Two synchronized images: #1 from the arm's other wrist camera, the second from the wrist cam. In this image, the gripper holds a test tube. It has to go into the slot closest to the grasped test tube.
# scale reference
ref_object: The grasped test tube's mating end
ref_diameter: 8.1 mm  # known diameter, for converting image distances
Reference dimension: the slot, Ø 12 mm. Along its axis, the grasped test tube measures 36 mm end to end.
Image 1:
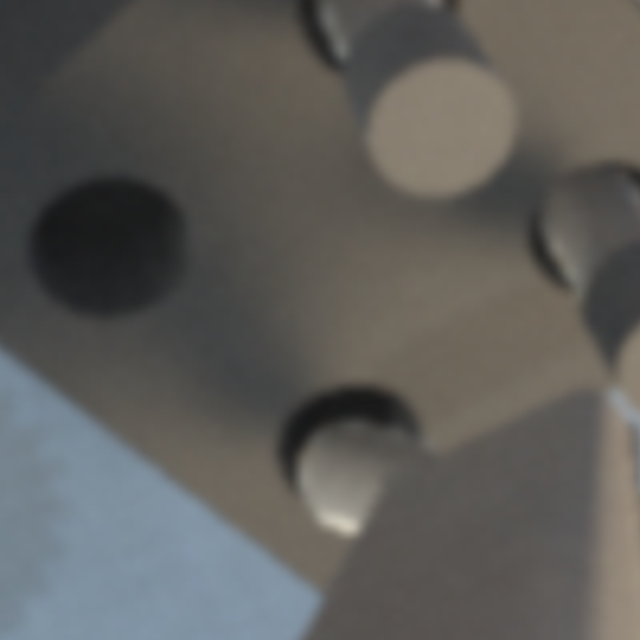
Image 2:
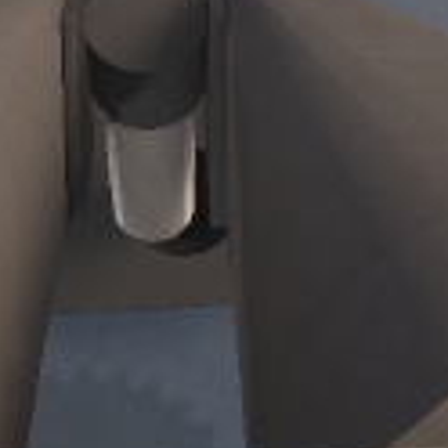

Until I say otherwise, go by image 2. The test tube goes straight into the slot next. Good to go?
No. Swing the test tube's rear end 30 degrees down in the image, pivoting on its tip. Move the test tube 3.0 mm right. Then push it straight in.
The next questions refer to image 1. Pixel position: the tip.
(340, 470)
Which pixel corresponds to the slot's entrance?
(350, 446)
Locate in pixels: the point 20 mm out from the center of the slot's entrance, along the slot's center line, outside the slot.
(401, 597)
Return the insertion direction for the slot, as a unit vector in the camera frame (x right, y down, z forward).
[-0.27, -0.48, 0.83]
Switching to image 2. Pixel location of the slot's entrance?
(183, 201)
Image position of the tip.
(153, 209)
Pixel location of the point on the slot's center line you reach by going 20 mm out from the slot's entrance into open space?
(183, 222)
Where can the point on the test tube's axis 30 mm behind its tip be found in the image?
(147, 60)
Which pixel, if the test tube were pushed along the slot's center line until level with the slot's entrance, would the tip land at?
(154, 202)
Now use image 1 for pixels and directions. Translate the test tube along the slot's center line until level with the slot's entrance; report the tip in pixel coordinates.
(325, 425)
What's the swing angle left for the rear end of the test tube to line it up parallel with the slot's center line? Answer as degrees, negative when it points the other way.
28
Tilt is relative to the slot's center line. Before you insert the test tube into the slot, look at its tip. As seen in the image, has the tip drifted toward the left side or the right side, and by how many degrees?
The left side, 28 degrees
